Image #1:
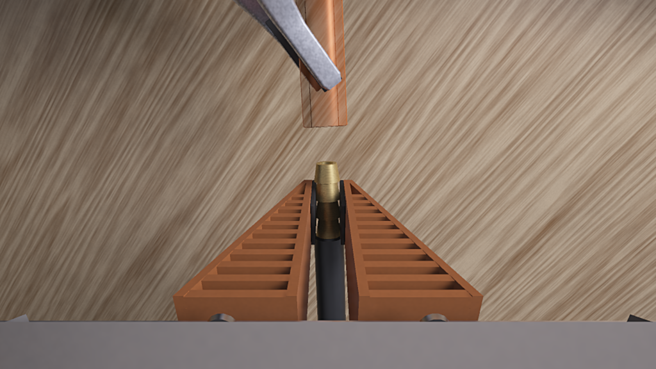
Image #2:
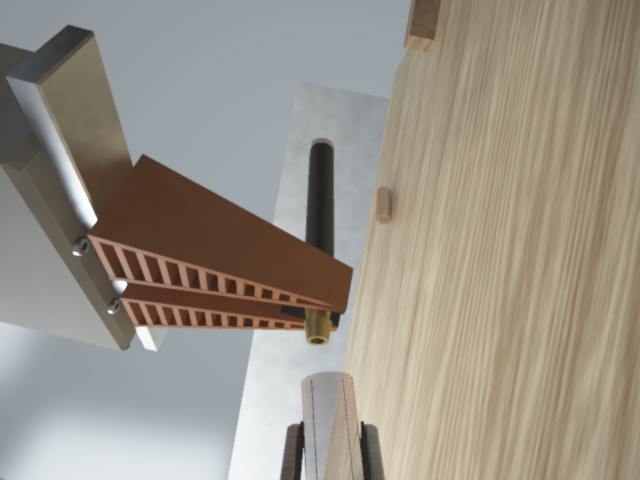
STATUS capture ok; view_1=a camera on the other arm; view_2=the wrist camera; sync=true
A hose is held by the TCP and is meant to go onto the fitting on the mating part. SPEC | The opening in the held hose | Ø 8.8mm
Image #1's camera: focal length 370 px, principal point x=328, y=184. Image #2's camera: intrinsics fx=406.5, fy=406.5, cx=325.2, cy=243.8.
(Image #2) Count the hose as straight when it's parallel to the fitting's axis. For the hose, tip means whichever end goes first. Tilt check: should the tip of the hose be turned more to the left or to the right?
right
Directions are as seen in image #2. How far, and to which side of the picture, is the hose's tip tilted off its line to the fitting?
5° to the left
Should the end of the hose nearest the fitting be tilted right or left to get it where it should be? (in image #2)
right
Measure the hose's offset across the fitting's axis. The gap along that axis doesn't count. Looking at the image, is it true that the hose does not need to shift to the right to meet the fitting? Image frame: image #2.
Yes
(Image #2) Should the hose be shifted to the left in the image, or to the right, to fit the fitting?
It should be shifted to the left.
